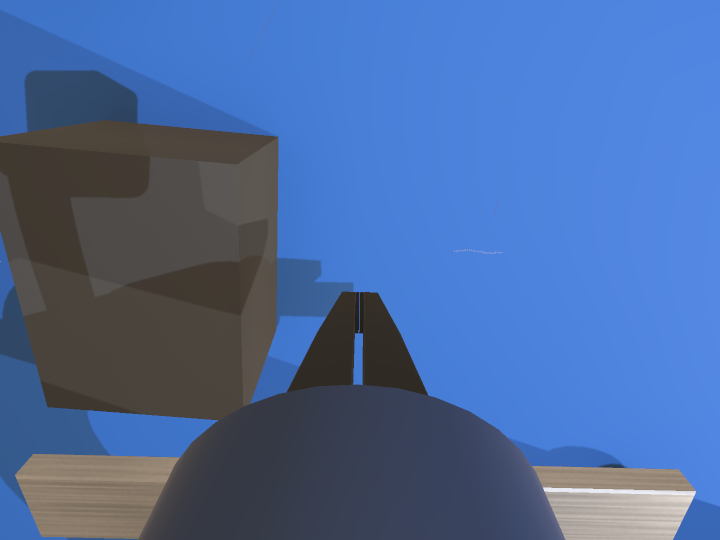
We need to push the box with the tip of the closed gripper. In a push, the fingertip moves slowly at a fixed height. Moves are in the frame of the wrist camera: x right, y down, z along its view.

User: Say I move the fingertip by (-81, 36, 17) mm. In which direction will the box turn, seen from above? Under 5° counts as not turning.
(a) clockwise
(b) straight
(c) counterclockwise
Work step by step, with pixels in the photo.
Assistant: The push goes from (359, 299) to (173, 378).
In the photo, it goes mostly left.
The center of mass is at (170, 263). Projected to the push's height, it's at (151, 281).
The push's line passes below the center of mass.
Pushing left, below the center of mass, turns it clockwise.
Answer: a
